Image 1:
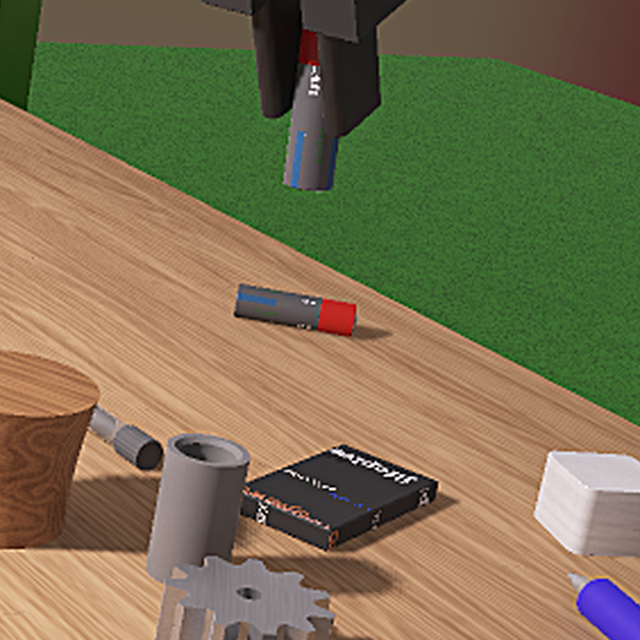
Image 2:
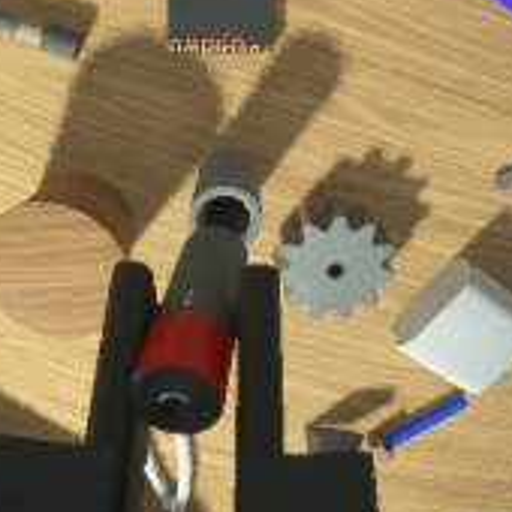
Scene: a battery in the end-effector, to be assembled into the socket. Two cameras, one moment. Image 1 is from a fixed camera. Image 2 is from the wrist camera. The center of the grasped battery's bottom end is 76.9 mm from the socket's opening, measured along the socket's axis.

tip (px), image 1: (307, 186)
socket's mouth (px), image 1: (208, 449)
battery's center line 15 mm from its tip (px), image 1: (314, 134)
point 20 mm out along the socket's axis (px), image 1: (220, 385)
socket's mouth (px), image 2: (225, 220)
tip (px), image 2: (214, 255)
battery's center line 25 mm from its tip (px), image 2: (198, 316)
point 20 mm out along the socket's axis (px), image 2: (222, 246)
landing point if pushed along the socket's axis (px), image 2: (227, 147)
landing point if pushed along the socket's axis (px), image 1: (260, 433)
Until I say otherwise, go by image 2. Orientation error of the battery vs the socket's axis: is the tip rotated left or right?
right
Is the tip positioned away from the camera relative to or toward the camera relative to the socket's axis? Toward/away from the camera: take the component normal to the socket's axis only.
toward
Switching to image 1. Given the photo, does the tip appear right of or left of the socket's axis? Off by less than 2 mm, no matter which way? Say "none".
right
